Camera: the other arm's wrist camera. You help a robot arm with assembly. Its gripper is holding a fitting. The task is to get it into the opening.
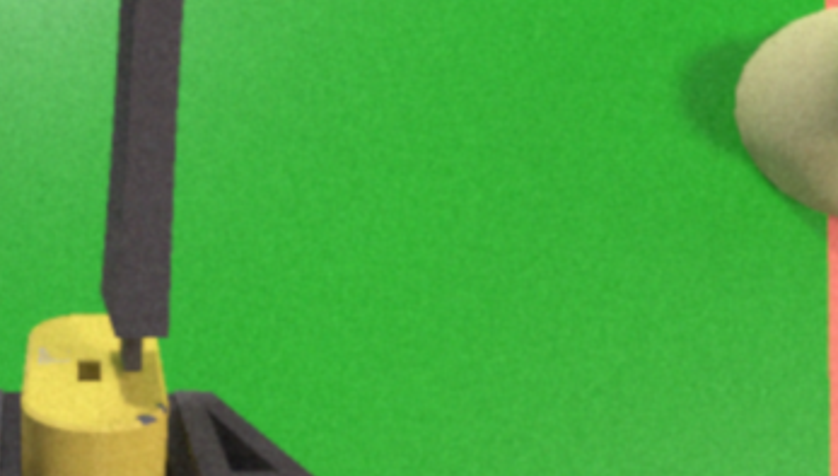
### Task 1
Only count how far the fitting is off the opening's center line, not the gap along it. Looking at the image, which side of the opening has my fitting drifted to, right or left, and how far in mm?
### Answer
Right, 3.7 mm
